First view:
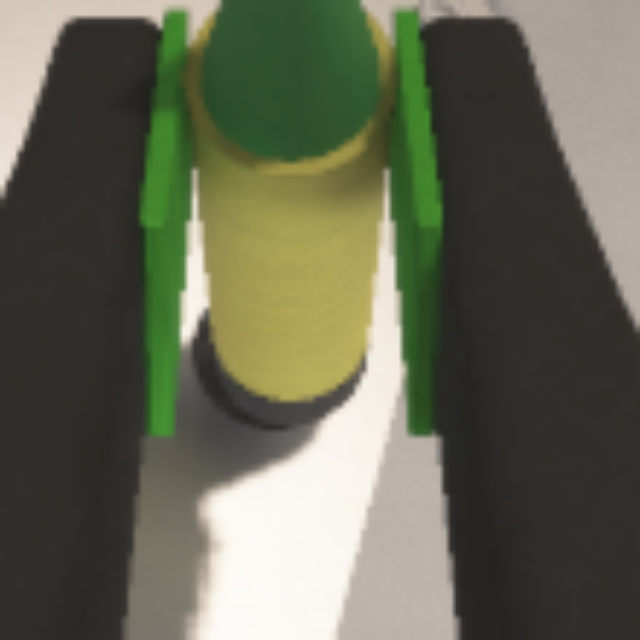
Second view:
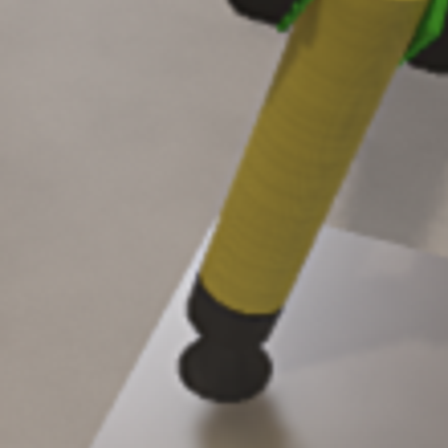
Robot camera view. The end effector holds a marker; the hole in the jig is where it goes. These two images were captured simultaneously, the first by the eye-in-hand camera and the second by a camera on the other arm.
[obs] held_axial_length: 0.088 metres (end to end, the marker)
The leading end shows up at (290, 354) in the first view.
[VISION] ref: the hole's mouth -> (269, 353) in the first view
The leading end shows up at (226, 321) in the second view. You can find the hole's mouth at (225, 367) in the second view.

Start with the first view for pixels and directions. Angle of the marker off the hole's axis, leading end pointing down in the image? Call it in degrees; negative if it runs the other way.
-1

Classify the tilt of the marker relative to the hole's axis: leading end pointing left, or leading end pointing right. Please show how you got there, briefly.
Leading end at (290, 354)
50 mm back along its center line: (290, 130)
If it were straight, that would be at (477, 125)
The difference has a component of 180.7 px left
At about 14.61 px/mm, that's 180.7 / 14.61 = 12.4 mm
Its top leans asin(12.4 / 50) = 14° that way, so its leading end points right
So: right

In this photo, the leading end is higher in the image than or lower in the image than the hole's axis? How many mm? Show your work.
Leading end at (290, 354), hole at (269, 353)
Gap along the axis ≈ 7.1 mm
Pushed straight in, it lands at (271, 378)
Its miss has a component of 25.0 px down in the image
Scale that way ≈ 10.65 px/mm
Offset = 25.0 / 10.65 = 2.3 mm
So: lower, 2.3 mm
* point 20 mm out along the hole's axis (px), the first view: (327, 279)
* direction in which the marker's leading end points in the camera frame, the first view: [0.00, 0.37, 0.93]
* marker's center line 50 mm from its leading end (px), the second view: (352, 29)
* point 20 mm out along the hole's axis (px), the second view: (231, 267)
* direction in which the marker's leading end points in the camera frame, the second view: [-0.26, 0.61, 0.75]
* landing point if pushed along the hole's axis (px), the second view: (224, 355)
